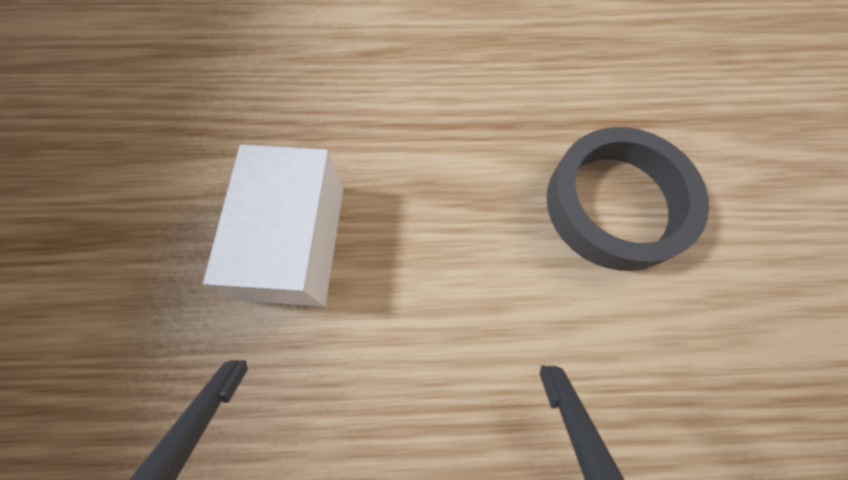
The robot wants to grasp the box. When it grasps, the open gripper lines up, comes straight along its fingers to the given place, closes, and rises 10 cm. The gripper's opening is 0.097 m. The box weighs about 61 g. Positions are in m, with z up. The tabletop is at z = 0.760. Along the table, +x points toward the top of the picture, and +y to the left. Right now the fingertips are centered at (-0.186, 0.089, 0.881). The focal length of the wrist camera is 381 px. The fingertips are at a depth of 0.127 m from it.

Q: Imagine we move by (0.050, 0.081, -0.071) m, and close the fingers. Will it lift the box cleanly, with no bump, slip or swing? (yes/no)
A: yes

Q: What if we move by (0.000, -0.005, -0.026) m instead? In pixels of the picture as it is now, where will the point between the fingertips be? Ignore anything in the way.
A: (410, 368)

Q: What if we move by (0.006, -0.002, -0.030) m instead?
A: (404, 352)

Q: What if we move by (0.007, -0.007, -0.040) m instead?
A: (415, 352)

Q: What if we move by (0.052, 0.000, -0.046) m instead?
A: (403, 258)

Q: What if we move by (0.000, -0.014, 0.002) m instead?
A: (436, 366)

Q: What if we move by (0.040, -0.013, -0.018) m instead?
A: (430, 265)

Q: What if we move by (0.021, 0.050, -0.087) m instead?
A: (317, 331)
